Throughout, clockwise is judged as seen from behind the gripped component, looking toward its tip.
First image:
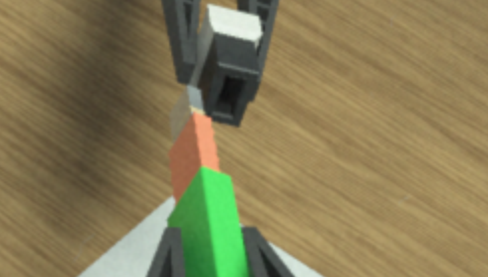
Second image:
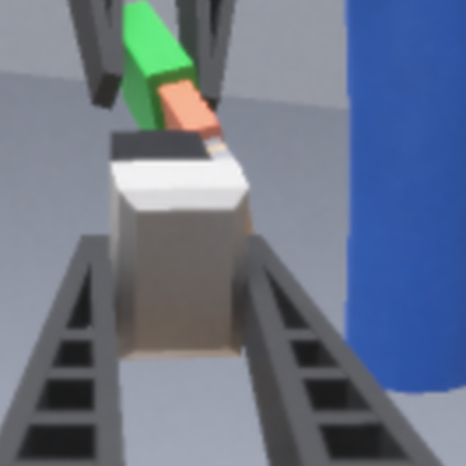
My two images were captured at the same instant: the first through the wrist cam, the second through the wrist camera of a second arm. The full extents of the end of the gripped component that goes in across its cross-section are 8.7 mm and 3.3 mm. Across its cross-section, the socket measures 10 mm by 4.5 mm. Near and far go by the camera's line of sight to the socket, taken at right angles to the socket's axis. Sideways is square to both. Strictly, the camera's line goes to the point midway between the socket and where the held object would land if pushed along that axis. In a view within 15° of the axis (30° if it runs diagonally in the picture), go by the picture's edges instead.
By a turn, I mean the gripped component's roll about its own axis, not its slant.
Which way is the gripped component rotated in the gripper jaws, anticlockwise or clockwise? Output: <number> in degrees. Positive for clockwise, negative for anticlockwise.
27.3
